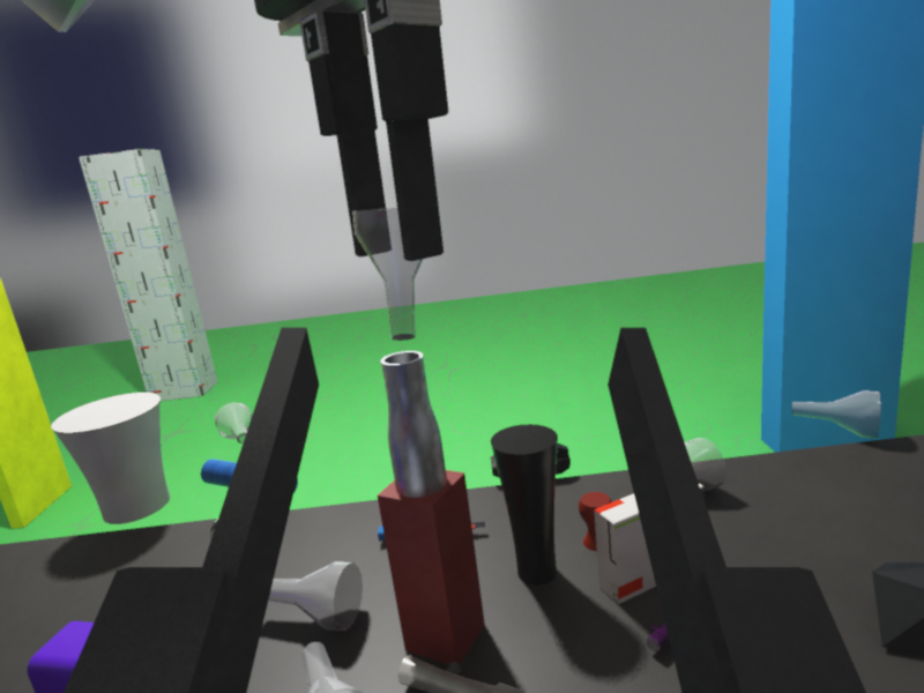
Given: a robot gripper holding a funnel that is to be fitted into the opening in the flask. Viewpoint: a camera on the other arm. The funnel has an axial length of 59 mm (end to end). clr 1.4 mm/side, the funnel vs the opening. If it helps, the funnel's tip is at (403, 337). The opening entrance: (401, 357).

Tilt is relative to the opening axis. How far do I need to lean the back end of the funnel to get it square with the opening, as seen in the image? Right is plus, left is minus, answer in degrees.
-5°

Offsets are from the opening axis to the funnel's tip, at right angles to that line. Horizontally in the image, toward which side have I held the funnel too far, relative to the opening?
The right.

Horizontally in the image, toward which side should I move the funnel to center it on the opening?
The left.

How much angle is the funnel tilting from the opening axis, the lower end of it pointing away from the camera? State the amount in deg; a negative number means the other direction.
-2
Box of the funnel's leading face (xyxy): [391, 334, 415, 340]
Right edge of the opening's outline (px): (419, 355)
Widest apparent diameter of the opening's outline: 36 px
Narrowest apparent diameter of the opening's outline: 10 px
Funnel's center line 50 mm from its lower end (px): (395, 228)
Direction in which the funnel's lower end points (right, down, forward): [0.05, 0.97, 0.24]
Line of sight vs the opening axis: 73°
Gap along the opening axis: 9.3 mm
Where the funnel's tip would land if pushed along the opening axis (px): (406, 356)
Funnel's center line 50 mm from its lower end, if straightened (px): (386, 229)
